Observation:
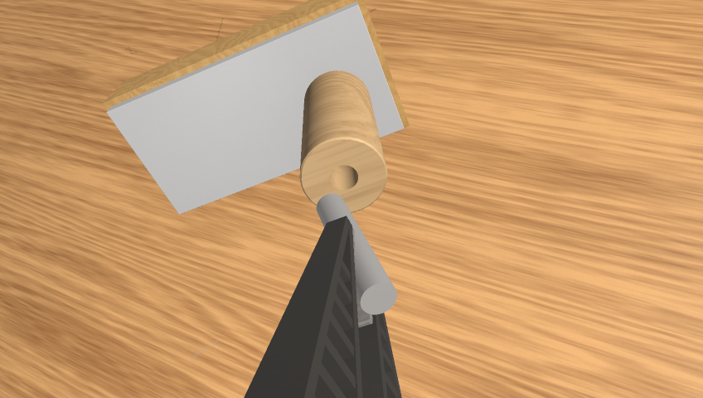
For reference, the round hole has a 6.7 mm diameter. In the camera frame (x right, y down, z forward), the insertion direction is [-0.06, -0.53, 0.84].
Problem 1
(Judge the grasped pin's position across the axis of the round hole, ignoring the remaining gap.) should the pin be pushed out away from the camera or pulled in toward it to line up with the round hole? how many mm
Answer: pulled in toward the camera, 1.0 mm
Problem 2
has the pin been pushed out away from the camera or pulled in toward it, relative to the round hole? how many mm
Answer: pushed out away from the camera, 1.0 mm
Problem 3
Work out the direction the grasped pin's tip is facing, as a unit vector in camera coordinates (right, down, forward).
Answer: [-0.27, -0.44, 0.85]
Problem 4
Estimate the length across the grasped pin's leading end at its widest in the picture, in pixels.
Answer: 29 px
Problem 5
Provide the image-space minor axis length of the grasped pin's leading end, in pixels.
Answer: 25 px
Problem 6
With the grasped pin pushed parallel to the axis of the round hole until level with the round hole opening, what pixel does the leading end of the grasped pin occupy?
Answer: (329, 182)
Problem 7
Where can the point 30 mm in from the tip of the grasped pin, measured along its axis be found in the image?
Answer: (373, 288)
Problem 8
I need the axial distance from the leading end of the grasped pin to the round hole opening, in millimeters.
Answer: 10.3 mm
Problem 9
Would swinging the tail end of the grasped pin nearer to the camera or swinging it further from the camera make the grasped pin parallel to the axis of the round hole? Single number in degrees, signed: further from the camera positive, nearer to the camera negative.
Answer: 4
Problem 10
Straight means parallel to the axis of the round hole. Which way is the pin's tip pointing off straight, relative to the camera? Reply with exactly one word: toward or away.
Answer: away
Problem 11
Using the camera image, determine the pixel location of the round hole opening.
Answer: (343, 177)
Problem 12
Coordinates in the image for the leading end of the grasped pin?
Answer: (330, 206)
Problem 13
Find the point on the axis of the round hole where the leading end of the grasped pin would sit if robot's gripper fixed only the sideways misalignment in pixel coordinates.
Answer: (346, 201)
